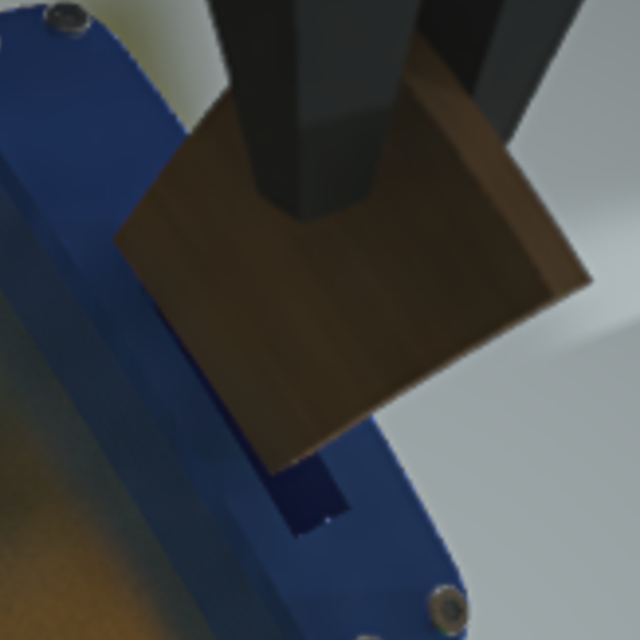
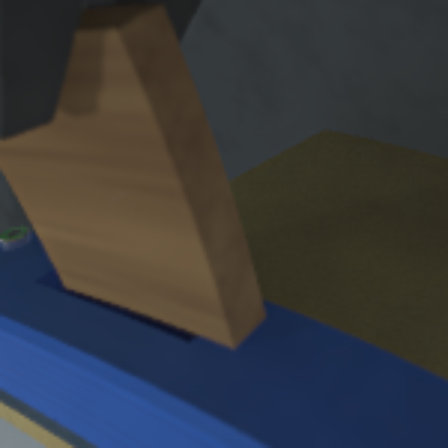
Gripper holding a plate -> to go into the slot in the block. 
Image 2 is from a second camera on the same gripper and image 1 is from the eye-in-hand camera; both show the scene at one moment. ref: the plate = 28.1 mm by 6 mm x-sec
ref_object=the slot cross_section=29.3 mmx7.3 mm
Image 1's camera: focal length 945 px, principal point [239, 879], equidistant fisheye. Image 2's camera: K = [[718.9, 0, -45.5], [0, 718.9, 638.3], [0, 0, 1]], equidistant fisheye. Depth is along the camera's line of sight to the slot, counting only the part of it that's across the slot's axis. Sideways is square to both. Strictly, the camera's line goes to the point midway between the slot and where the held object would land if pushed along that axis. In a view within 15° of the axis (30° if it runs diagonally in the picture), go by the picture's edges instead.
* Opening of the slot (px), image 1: [246, 394]
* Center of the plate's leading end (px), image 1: [213, 344]
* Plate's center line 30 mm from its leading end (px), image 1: [405, 168]
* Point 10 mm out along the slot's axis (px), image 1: [291, 353]
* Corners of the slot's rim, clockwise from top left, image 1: [138, 285], [199, 262], [351, 508], [295, 539]
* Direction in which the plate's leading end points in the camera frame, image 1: [-0.47, -0.01, 0.88]
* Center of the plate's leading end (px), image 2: [158, 299]
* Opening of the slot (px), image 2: [123, 293]
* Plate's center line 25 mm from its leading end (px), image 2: [79, 120]
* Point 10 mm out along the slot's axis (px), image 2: [101, 225]
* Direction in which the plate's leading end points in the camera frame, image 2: [0.47, 0.44, 0.76]
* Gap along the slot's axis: 1 mm
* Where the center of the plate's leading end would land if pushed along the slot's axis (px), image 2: [159, 303]
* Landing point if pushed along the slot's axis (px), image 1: [211, 346]
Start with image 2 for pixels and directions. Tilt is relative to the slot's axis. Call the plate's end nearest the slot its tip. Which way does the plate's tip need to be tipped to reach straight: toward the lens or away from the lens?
Toward the lens, by 5°.
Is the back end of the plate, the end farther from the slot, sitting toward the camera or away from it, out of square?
Toward the camera
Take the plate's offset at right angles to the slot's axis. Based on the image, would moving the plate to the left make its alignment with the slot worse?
No
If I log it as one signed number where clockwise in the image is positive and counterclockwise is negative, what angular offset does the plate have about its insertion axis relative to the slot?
-2°
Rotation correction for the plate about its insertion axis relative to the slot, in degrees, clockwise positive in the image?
+2
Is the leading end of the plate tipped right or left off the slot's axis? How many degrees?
Right, 6°
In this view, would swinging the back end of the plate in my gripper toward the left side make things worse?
Yes
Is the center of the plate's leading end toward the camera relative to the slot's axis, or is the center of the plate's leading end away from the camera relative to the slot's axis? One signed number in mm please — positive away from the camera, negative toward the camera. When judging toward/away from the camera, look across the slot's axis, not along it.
-4
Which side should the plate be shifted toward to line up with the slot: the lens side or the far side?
the far side
